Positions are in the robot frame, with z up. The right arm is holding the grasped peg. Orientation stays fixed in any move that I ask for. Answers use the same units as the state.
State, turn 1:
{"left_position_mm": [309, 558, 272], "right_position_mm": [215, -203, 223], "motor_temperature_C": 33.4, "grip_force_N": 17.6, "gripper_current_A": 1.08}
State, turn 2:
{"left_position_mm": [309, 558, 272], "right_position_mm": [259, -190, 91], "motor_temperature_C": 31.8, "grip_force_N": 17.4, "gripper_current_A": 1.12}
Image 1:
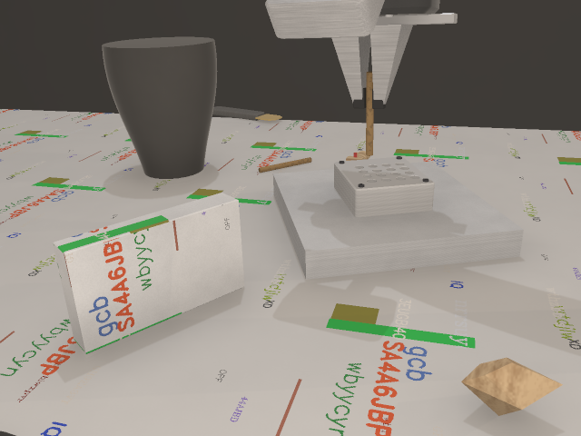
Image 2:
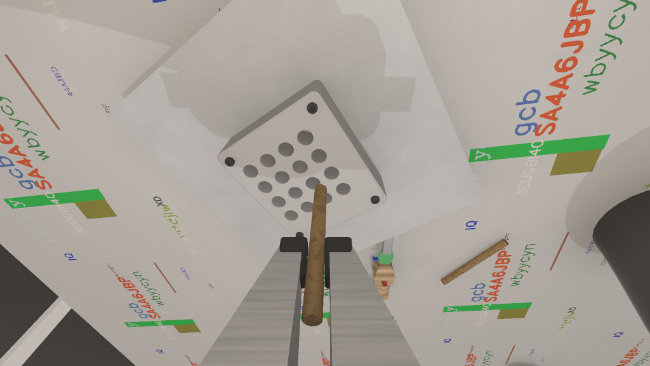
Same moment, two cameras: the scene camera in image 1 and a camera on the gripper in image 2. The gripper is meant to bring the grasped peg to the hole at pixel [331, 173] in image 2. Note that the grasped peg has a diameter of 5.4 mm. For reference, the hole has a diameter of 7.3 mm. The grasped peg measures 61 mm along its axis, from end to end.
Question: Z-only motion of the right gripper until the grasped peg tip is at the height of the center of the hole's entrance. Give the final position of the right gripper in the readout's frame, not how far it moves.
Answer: [259, -190, 77]
